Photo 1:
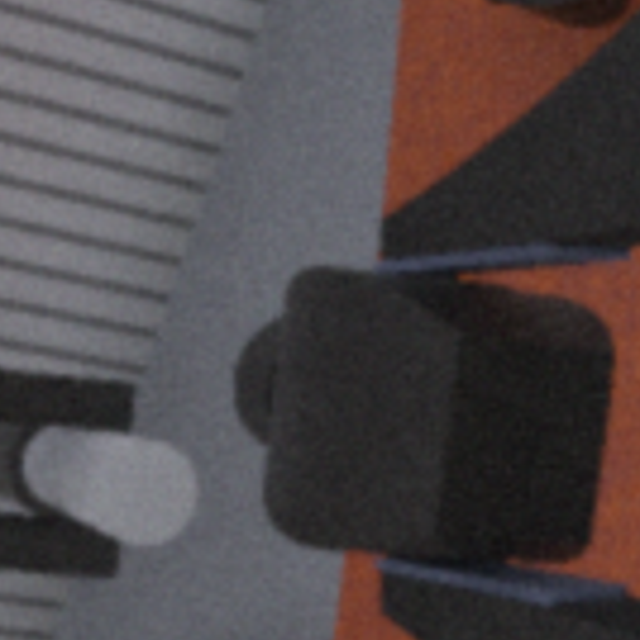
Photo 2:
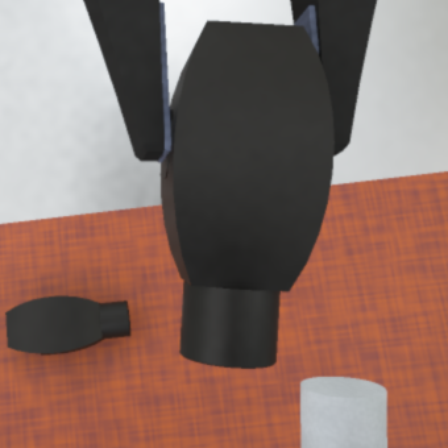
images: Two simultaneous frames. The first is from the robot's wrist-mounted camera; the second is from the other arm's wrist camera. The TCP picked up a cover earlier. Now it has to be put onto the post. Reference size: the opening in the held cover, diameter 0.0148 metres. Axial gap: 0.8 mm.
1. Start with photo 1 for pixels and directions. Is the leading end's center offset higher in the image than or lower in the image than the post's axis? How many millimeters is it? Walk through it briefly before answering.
Leading end at (302, 385), post at (145, 493)
Gap along the axis ≈ 0.8 mm
Pushed straight on, it lands at (300, 385)
Its miss has a component of 130.9 px up in the image
Scale that way ≈ 7.68 px/mm
Offset = 130.9 / 7.68 = 17.0 mm
=> Higher, 17.0 mm
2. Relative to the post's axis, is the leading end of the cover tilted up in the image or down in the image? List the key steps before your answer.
Leading end at (302, 385)
50 mm back along its center line: (461, 425)
If it were straight, that would be at (462, 389)
The difference has a component of 34.9 px down in the image
At about 9.93 px/mm, that's 34.9 / 9.93 = 3.5 mm
Its rear end leans asin(3.5 / 50) = 4° that way, so its leading end points up in the image
=> Up
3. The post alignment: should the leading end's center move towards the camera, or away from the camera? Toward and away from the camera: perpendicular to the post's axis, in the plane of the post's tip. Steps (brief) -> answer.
Photo 1: leading end at (302, 385), post at (145, 493)
Photo 2: leading end at (227, 357), post at (342, 386)
Let g be the gap along the axis, d the offset away from photo 1's camera, and s the offset downward in photo 1
s ≈ -17.0 mm
In photo 1 it looks 14.7 mm out along the axis: 0.24 g + 0.96 d + 0.17 s = 14.7
In photo 2 it looks 3.9 mm out along the axis: 0.97 g + 0.24 d + 0.07 s = 3.9
Solving: g = 0.8 mm, d = 18.1 mm
=> Towards
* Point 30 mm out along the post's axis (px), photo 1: (207, 514)
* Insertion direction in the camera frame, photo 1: [-0.18, 0.00, 0.98]
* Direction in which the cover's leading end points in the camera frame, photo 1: [-0.18, -0.07, 0.98]
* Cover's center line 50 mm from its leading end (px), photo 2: (241, 108)
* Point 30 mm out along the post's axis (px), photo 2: (340, 210)
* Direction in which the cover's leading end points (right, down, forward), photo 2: [-0.06, 1.00, -0.01]
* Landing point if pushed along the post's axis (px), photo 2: (227, 361)
